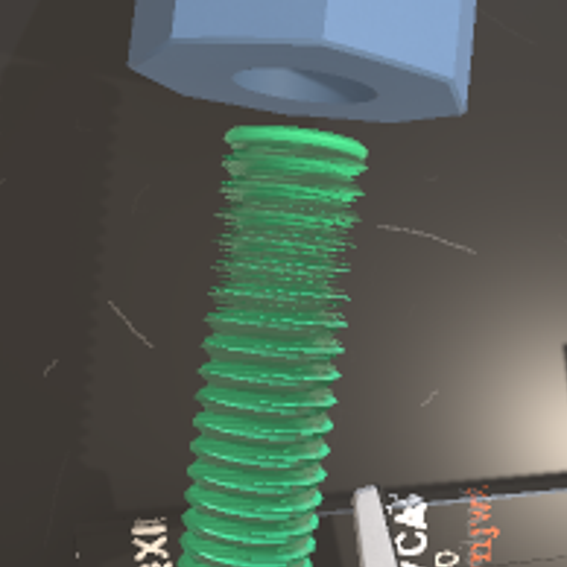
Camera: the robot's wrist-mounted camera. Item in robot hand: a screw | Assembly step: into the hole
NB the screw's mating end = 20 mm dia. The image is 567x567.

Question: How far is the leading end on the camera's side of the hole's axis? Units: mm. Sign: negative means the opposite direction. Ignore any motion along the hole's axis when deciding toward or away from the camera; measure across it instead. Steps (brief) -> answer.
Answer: Leading end at (296, 138), hole at (304, 86)
Gap along the axis ≈ 8.8 mm
Pushed straight in, it lands at (304, 77)
Its miss has a component of 9.4 px towards the camera
Scale that way ≈ 1.54 px/mm
Offset = 9.4 / 1.54 = 6.1 mm
So: +6.1
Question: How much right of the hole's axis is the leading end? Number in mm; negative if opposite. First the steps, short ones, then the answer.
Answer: Leading end at (296, 138), hole at (304, 86)
Gap along the axis ≈ 8.8 mm
Pushed straight in, it lands at (304, 77)
Its miss has a component of 1.9 px left
Scale that way ≈ 7.22 px/mm
Offset = 1.9 / 7.22 = 0.3 mm
So: -0.3
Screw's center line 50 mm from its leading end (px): (253, 491)
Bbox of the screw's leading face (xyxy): [231, 125, 363, 150]
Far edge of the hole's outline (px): (303, 100)
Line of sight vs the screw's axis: 81°
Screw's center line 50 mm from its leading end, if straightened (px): (253, 491)
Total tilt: 0°
